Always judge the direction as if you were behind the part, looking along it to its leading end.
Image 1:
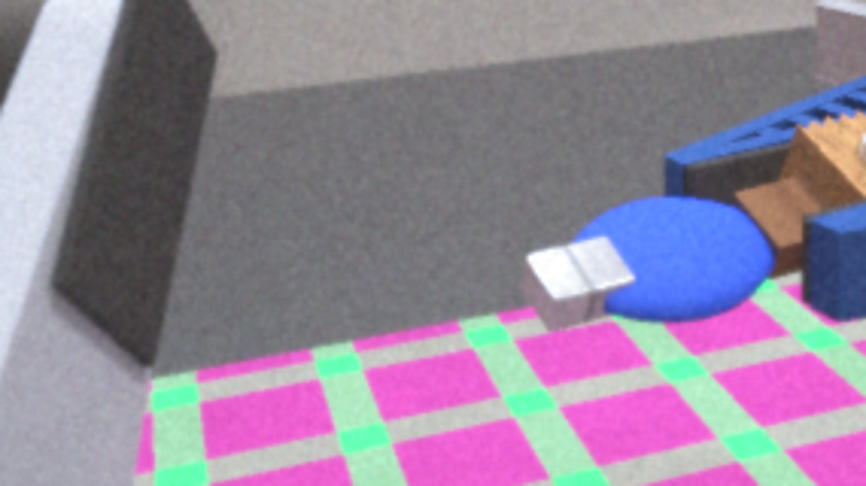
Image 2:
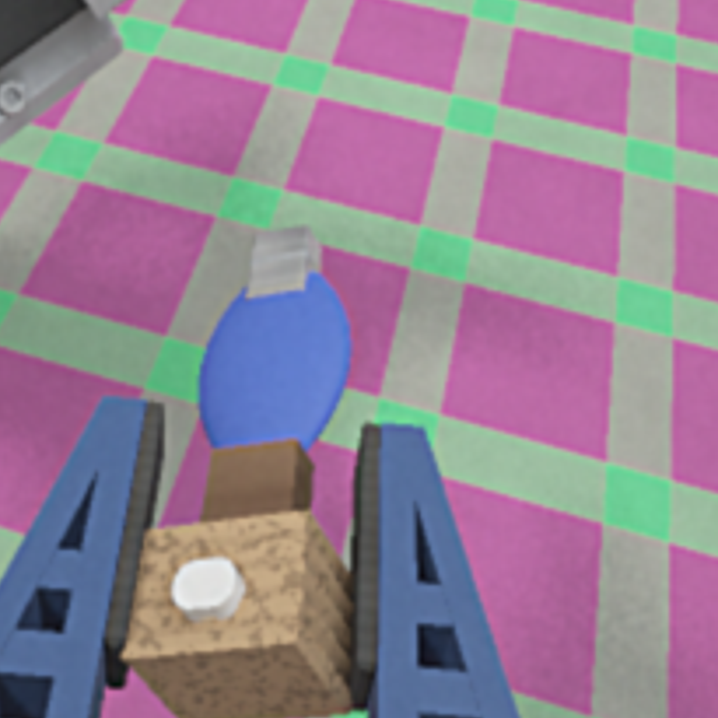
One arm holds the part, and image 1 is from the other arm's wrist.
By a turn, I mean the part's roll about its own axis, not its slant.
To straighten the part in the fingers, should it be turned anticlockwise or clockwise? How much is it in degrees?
25 degrees clockwise
